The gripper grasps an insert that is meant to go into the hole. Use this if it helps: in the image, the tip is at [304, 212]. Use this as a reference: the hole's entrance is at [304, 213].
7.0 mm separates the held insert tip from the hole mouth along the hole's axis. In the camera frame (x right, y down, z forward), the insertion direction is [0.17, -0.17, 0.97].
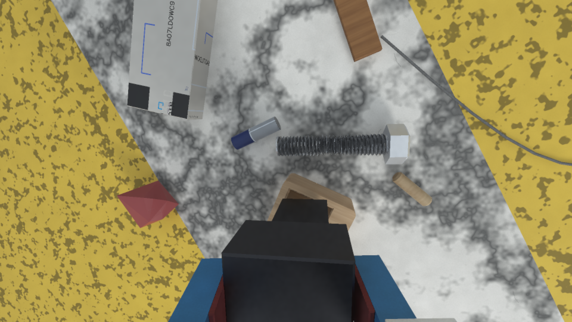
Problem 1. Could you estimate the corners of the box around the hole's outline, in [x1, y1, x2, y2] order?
[277, 189, 332, 236]
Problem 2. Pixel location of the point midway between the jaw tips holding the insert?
[290, 276]
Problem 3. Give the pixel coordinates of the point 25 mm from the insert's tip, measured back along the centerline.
[302, 224]
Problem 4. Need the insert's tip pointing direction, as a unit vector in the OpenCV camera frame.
[0.14, -0.16, 0.98]
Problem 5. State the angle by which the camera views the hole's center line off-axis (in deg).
23
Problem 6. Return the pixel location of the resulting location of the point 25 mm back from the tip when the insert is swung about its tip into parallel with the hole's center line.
[301, 224]
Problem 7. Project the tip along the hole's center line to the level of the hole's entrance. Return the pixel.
[305, 209]
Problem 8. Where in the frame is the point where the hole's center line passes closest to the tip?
[303, 216]
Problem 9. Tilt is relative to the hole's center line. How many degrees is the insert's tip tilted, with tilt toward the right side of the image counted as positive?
-2°
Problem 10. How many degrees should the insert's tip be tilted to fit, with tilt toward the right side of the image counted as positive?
2°
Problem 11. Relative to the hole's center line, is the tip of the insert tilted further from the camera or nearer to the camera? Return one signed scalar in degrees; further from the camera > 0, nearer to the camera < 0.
+1
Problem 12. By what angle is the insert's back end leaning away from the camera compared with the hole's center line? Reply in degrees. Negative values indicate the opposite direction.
-1
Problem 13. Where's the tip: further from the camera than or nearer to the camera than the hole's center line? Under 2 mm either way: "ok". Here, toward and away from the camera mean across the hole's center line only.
nearer
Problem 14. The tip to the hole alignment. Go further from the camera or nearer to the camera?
further
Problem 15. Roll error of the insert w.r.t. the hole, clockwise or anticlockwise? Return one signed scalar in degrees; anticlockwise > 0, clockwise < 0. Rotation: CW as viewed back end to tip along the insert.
+24
